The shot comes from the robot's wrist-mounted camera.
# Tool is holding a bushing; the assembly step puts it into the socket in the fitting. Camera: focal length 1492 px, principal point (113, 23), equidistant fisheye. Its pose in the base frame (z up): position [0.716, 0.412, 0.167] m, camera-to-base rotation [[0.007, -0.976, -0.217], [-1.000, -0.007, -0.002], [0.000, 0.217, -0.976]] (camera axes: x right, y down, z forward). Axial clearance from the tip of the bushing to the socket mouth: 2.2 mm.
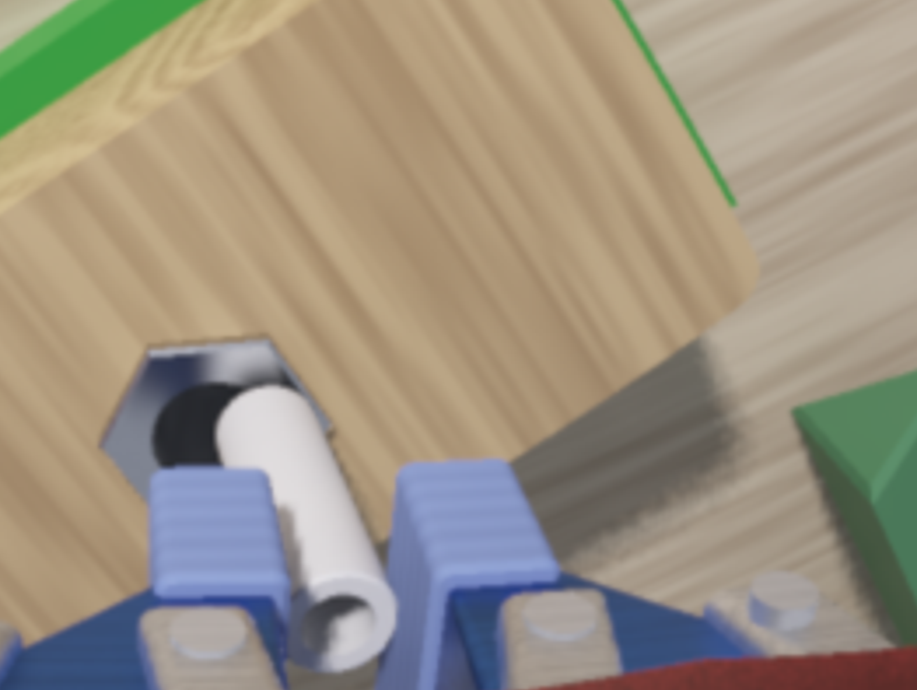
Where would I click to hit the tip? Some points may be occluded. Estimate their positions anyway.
(267, 432)
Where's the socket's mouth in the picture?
(215, 439)
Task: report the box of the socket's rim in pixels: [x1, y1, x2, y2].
[151, 382, 279, 494]
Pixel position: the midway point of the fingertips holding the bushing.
(324, 594)
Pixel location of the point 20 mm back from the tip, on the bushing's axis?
(310, 548)
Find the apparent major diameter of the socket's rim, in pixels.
129
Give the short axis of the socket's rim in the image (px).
111
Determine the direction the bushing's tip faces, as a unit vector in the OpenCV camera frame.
[-0.08, -0.22, 0.97]
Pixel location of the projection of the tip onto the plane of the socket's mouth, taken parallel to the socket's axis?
(265, 421)
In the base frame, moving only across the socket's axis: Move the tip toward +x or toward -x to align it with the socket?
-x
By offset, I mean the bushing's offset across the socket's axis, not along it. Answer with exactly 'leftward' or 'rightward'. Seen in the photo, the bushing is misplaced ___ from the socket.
rightward
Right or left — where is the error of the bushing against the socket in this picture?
Right
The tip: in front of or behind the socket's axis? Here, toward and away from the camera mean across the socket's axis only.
in front
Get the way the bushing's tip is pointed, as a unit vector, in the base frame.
[0.00, 0.08, -1.00]
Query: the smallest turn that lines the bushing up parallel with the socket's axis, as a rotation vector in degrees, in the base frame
[-4, 0, 0]
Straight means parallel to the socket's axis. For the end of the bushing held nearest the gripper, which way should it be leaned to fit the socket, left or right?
left
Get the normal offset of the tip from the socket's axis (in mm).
4.9
